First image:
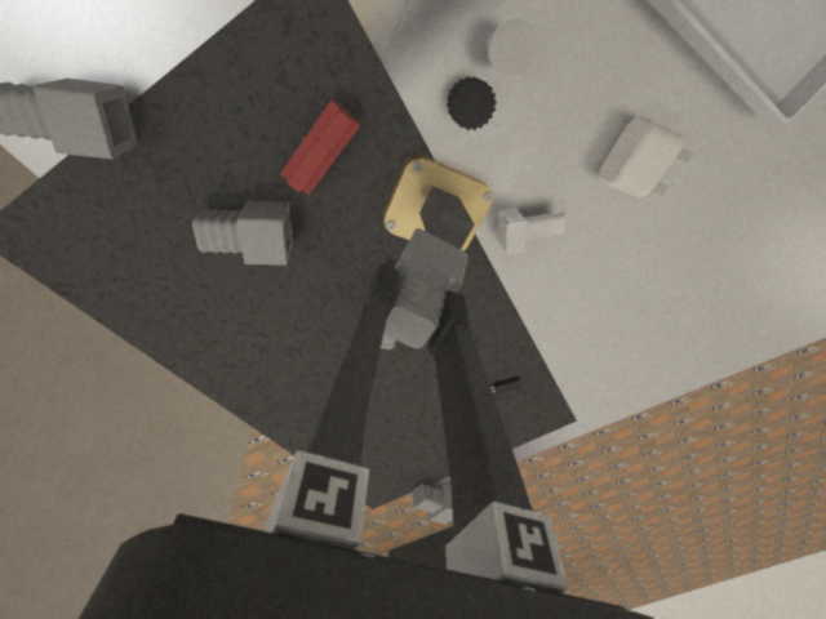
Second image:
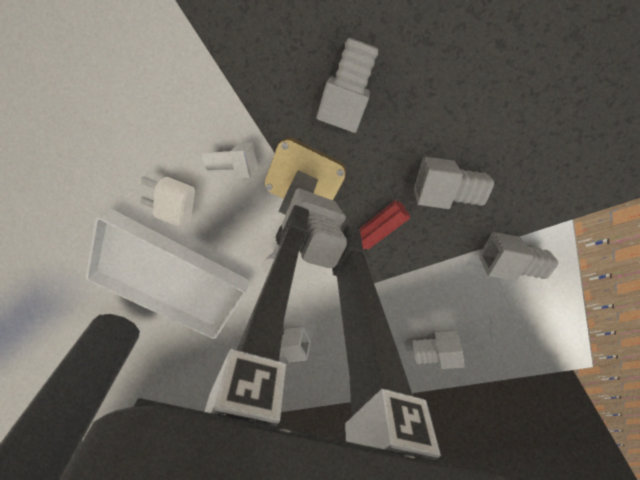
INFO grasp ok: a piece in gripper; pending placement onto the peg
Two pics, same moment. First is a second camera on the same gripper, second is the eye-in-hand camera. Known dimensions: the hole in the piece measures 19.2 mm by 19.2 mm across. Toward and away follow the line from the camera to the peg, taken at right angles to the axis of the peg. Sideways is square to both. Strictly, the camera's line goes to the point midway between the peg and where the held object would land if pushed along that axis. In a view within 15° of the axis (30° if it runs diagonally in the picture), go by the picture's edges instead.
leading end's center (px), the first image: (430, 261)
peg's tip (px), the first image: (451, 233)
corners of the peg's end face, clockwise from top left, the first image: (444, 212), (475, 224), (458, 253), (429, 242)
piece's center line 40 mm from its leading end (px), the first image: (412, 313)
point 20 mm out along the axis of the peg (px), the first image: (459, 251)
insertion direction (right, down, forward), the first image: [-0.12, -0.59, 0.80]
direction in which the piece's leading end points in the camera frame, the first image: [0.23, -0.65, 0.72]
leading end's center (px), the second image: (308, 214)
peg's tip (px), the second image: (294, 207)
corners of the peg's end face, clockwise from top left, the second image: (286, 191), (310, 202), (300, 222), (278, 211)
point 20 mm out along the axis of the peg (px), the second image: (288, 221)
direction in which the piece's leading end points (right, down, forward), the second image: [-0.21, -0.47, 0.86]
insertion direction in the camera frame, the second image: [0.14, -0.56, 0.81]
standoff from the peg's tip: 18.5 mm
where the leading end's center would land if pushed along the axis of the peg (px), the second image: (313, 201)
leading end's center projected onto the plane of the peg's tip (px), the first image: (425, 244)
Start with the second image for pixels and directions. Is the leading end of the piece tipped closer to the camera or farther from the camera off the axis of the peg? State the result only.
farther
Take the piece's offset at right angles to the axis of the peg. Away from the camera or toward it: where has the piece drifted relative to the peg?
Toward it
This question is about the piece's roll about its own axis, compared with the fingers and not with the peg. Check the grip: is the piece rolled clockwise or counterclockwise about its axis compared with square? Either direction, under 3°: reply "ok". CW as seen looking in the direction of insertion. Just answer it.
ok
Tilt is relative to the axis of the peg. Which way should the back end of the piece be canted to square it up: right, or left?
It should be canted left.
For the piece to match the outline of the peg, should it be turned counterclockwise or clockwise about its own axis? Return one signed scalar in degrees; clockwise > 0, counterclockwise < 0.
0
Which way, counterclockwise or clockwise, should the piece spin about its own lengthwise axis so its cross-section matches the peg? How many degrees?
0°
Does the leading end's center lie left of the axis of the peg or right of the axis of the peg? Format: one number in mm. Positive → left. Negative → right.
-11.4
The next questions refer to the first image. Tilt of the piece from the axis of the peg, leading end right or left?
right
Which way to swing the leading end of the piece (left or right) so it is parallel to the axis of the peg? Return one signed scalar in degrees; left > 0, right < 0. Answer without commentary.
+21
